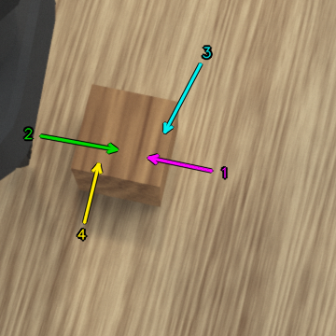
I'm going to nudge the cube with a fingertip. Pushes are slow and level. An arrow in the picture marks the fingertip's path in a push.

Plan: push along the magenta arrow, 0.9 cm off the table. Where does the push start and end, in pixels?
From (211, 170) to (149, 157)

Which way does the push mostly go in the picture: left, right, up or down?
left

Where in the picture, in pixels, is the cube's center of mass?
(127, 147)

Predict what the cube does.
It slides along with almost no turn.
